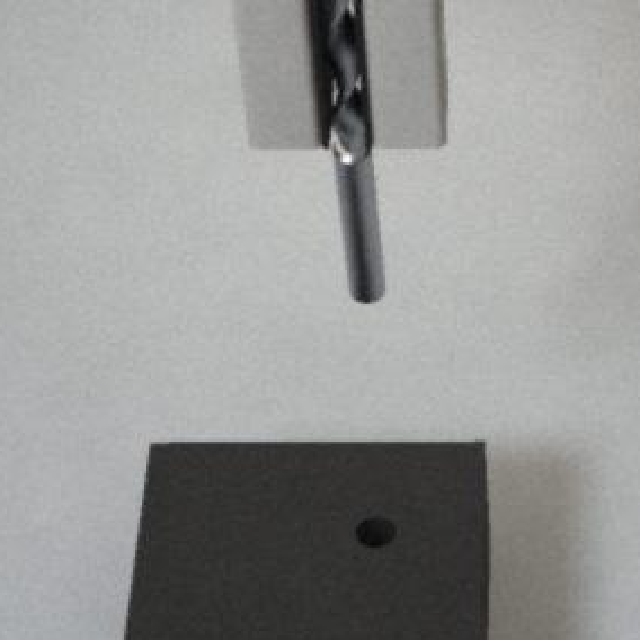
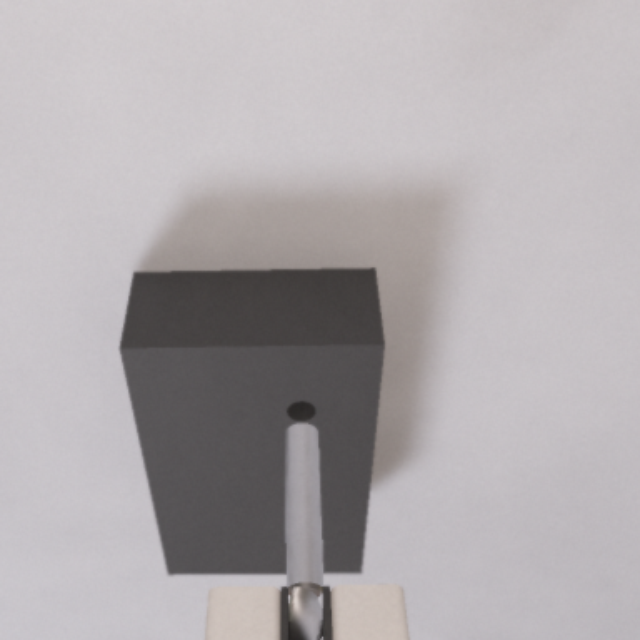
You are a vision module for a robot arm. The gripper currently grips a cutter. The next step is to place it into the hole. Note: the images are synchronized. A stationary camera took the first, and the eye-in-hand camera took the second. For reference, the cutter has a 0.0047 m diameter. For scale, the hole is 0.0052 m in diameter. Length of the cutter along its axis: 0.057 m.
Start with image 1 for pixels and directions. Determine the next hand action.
Tilt the cutter's rear end 4° away from the viewer, pivoting on its leading end. Move the cutter 2 mm to the left and 20 mm toward the viewer. Then slide it straight in.

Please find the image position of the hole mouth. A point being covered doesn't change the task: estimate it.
x=375, y=532

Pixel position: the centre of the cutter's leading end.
x=367, y=292

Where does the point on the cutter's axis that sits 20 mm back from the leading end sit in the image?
x=355, y=180

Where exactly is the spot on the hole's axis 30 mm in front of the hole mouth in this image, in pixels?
x=358, y=367

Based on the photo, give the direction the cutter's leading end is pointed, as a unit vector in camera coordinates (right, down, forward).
[-0.03, 0.56, 0.83]

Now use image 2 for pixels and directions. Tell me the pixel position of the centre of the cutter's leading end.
x=301, y=430

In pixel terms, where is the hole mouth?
x=301, y=411

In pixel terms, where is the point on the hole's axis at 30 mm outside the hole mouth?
x=304, y=553

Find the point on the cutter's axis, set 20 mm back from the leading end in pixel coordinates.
x=304, y=553

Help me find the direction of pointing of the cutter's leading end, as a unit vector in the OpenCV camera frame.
[0.01, -0.79, 0.61]

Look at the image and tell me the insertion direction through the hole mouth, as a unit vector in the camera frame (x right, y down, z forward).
[0.01, -0.75, 0.67]

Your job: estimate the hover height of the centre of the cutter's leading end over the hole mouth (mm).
23

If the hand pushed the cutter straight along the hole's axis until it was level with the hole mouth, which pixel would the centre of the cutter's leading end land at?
x=299, y=325

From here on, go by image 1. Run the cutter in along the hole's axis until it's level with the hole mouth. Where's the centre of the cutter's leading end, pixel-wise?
x=379, y=416

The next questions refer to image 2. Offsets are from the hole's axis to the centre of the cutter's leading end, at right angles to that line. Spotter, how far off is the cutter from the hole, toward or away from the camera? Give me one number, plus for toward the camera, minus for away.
+20 mm
